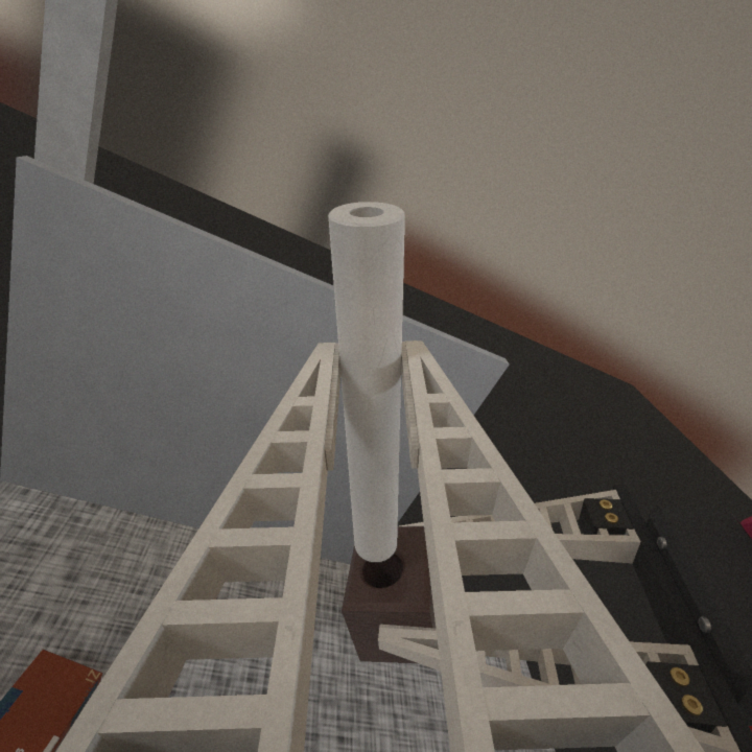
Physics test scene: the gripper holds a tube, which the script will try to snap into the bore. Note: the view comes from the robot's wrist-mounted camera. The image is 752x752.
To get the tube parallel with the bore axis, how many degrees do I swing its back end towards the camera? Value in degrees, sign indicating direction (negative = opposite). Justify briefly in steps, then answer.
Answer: If it were straight, the tube would be seen about 40° from end-on
It's seen about 32° from end-on
Its back end leans 40 - 32 = 8° closer to the camera, so its leading end points farther from the camera
Final answer: -8
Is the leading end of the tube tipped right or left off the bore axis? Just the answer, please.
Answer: left
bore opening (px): (382, 567)
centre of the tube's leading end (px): (375, 542)
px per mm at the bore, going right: 2.5
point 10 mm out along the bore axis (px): (377, 551)
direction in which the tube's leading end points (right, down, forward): [0.01, 0.80, 0.61]
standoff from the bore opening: 15.5 mm
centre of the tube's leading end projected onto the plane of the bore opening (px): (382, 567)
